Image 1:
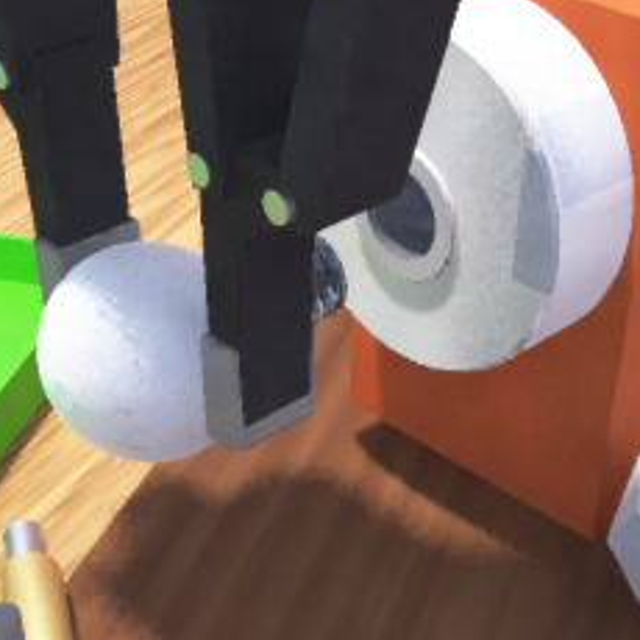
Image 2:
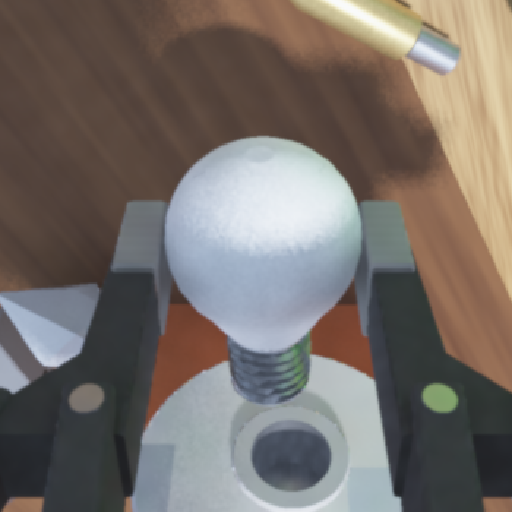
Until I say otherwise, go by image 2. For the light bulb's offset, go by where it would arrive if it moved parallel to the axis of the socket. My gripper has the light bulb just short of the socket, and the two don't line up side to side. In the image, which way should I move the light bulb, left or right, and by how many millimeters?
Right, 4.8 mm
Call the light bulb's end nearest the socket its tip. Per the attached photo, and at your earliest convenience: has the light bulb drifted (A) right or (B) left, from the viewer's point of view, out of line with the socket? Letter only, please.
B
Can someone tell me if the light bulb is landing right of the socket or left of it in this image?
It's landing left of it.
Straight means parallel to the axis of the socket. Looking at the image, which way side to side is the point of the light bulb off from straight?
Right
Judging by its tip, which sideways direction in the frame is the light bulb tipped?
Right
